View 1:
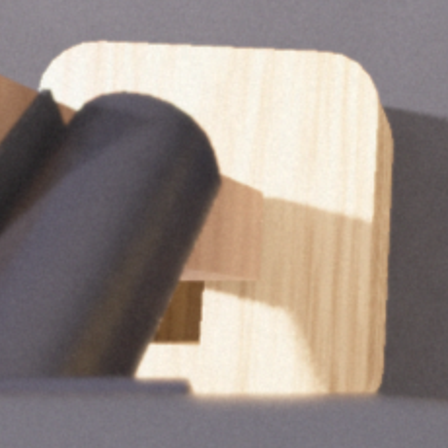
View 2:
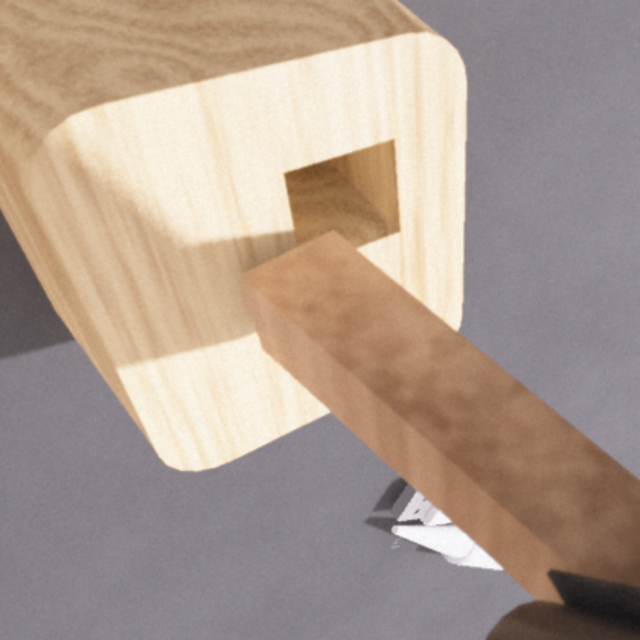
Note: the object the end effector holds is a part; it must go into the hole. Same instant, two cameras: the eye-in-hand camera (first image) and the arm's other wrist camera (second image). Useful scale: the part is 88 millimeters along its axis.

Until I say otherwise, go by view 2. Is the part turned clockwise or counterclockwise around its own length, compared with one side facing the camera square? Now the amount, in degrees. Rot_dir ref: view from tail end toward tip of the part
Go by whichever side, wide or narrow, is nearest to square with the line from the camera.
clockwise, 26°
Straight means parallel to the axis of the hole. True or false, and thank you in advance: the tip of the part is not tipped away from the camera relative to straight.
True
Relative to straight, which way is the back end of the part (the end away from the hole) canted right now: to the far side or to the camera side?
Far side
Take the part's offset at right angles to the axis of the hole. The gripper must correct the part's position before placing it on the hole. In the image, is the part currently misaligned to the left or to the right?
To the left
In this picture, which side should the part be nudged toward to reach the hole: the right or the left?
It should be nudged toward the right.
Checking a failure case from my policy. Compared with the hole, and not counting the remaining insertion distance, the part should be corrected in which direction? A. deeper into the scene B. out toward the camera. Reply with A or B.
B
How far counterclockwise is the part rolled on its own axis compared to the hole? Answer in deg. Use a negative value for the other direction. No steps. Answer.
1
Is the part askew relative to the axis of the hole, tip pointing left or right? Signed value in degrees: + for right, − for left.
-6
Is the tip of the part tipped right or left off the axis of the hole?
left
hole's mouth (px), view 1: (151, 293)
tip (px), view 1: (217, 235)
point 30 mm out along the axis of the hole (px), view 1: (77, 285)
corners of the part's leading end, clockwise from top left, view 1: (175, 192), (263, 192), (259, 280), (170, 280)
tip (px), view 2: (296, 290)
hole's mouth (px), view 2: (347, 205)
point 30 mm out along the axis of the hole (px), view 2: (485, 343)
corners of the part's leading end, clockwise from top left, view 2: (239, 275), (333, 229), (344, 303), (261, 348)
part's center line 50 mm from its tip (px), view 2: (567, 524)
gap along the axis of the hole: 2 mm
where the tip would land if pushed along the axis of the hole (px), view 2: (289, 281)
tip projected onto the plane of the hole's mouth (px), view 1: (220, 237)
